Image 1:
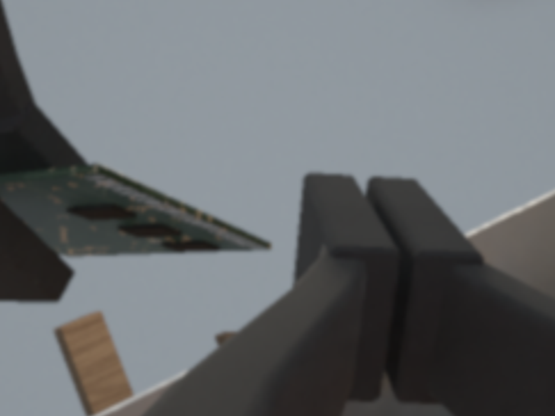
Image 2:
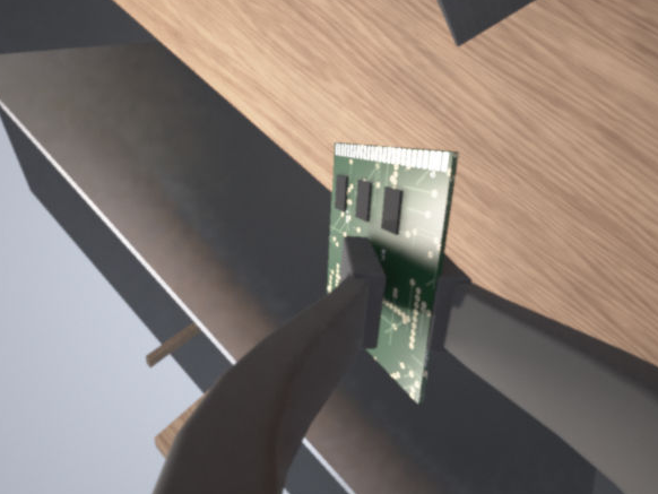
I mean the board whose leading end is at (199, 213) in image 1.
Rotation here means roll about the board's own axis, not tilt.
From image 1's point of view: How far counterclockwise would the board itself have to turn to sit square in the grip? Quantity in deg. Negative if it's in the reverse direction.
-24
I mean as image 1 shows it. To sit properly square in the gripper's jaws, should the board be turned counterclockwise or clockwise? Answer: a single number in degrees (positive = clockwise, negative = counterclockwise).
24
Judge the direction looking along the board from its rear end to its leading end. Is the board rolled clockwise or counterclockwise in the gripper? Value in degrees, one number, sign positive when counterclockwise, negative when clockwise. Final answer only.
-24
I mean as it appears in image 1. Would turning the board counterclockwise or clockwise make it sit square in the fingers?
clockwise
